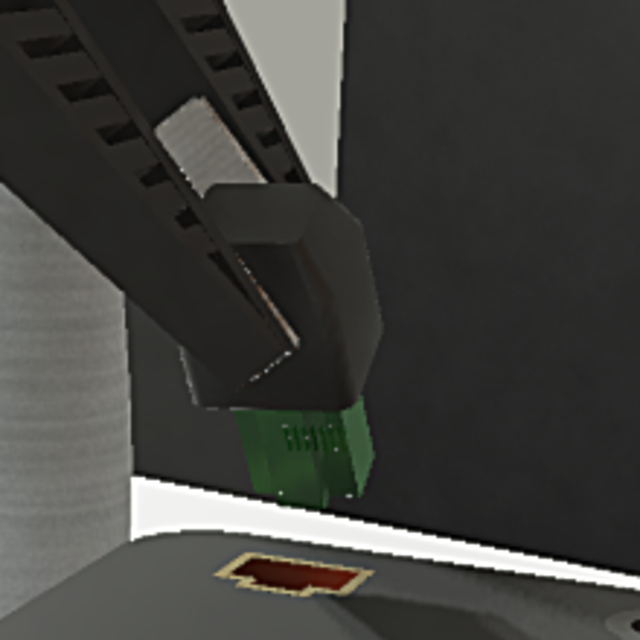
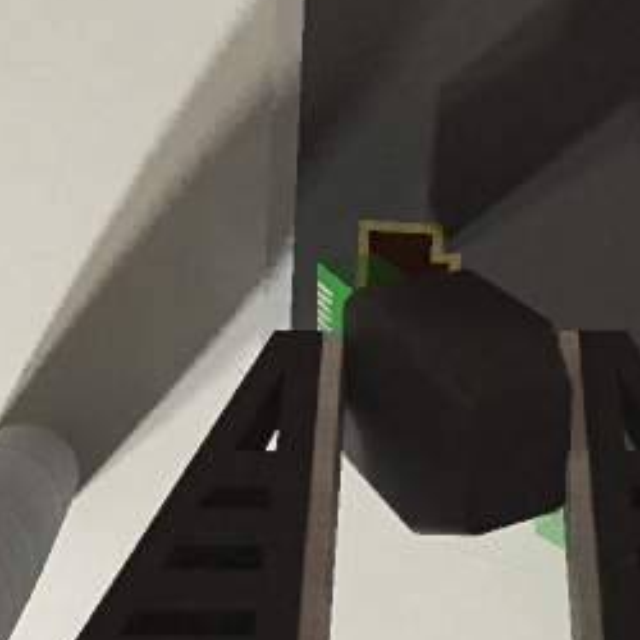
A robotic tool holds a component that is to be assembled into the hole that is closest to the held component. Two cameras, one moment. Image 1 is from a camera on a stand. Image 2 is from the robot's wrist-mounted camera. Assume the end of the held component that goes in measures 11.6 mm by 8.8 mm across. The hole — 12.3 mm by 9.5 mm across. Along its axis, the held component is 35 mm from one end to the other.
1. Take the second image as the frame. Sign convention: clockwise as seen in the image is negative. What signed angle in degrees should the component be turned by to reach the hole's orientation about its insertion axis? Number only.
-3.3
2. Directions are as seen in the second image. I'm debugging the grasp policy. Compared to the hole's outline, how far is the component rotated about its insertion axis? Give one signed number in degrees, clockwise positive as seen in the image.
-3.3°
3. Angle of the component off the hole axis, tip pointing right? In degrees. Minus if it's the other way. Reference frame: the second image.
-29.7
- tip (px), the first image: (315, 475)
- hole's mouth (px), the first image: (294, 573)
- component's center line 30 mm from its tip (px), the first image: (262, 251)
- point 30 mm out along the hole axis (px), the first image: (308, 292)
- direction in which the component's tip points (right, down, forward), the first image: [0.17, 0.80, 0.58]
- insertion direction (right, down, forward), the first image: [-0.05, 0.99, 0.15]
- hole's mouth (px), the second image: (398, 284)
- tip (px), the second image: (345, 307)
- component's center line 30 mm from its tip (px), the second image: (489, 431)
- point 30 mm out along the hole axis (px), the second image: (383, 381)
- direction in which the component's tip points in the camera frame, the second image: [-0.49, -0.18, 0.85]
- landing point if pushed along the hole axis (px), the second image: (352, 281)
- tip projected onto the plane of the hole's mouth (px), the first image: (310, 560)
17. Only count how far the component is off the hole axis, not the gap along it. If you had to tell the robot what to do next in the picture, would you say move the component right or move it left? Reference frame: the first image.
I'd say move it left.
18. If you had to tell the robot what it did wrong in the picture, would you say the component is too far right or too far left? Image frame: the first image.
I'd say it's too far right.
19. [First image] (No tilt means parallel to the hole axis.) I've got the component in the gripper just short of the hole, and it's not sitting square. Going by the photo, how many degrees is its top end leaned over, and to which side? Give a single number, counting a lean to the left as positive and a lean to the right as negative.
12.2°
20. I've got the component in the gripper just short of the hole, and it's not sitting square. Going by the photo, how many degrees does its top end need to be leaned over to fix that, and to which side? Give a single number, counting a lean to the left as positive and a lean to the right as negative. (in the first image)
-12.2°
